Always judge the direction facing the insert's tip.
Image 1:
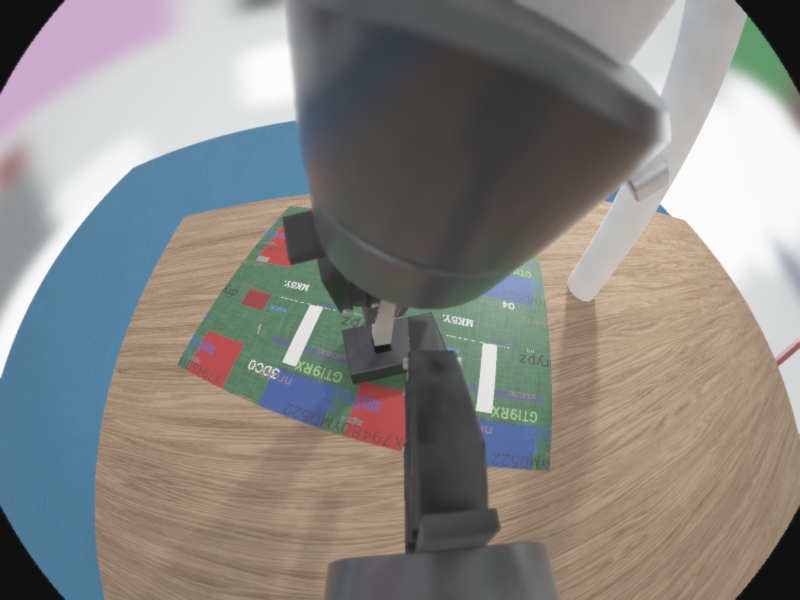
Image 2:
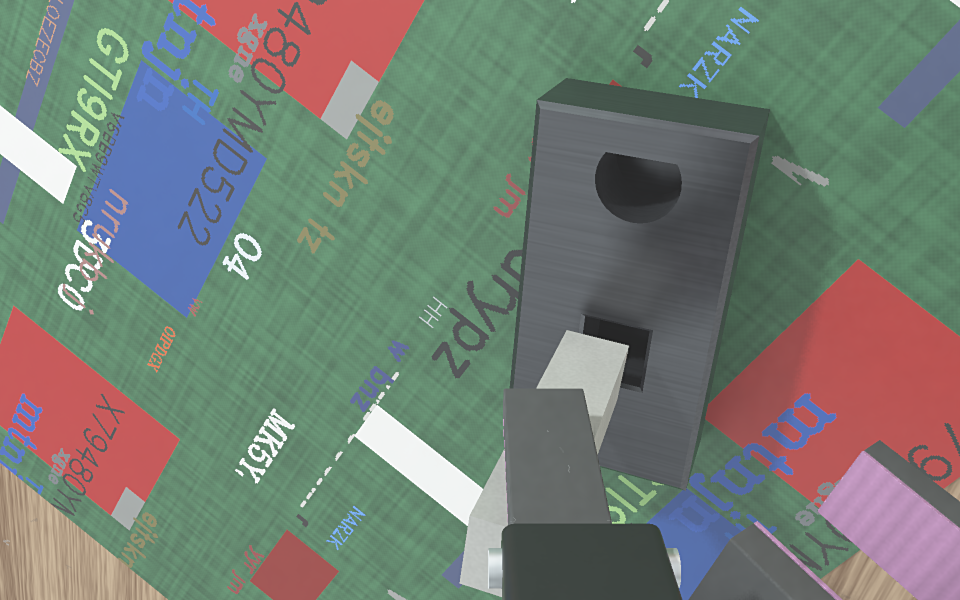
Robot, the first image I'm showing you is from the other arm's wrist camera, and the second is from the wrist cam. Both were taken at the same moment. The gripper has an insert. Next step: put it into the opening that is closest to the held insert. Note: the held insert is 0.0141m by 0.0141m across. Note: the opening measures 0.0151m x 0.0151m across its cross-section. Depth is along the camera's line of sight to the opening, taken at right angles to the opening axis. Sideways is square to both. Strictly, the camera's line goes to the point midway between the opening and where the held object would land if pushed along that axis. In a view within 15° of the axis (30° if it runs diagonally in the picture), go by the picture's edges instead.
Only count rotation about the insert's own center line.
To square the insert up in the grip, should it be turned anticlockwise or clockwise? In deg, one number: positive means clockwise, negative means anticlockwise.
7
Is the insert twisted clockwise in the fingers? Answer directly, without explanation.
no
